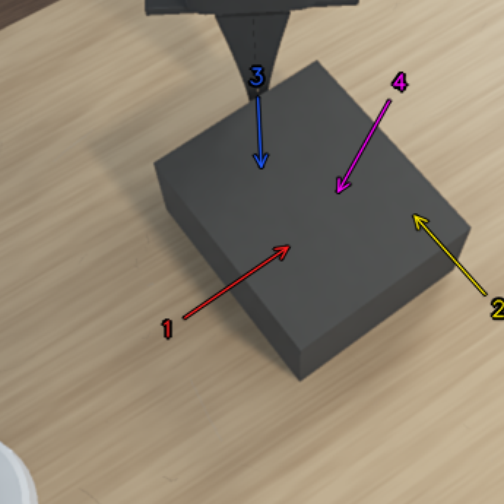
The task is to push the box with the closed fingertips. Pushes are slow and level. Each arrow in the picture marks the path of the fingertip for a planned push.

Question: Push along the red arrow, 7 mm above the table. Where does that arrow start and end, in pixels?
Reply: From (184, 317) to (287, 247)

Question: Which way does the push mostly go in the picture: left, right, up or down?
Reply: right

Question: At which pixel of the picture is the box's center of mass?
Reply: (308, 218)

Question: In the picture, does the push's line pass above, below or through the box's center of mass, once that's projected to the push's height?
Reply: Through it

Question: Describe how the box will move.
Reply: It slides along with almost no turn.
